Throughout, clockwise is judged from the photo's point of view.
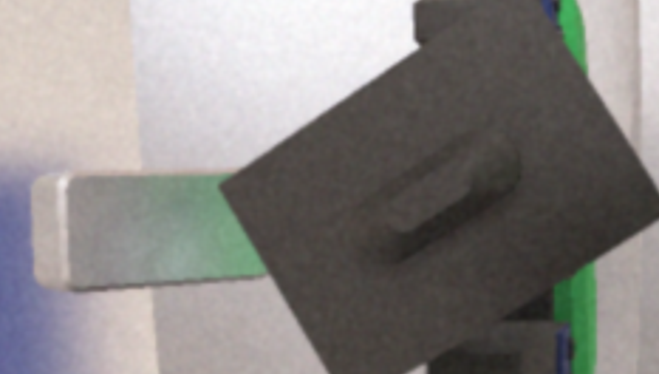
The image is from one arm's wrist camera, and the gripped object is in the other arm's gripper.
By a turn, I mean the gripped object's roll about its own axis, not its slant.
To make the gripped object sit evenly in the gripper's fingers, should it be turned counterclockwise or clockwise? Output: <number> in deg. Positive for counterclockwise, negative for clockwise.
-30

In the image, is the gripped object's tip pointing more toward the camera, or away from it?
Toward

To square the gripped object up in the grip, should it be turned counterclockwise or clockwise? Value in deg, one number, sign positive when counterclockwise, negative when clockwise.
-30
